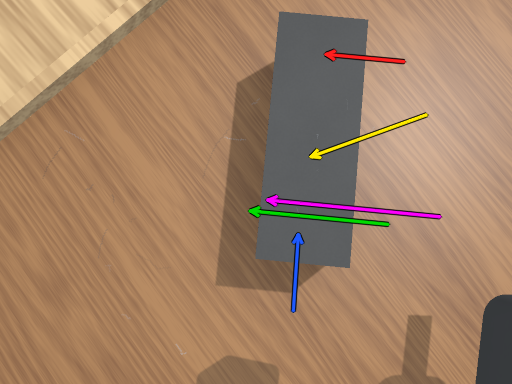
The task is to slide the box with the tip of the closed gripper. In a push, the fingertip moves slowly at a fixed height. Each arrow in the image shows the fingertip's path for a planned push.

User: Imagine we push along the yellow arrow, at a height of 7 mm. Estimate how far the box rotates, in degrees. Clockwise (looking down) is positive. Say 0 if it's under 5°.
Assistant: 0
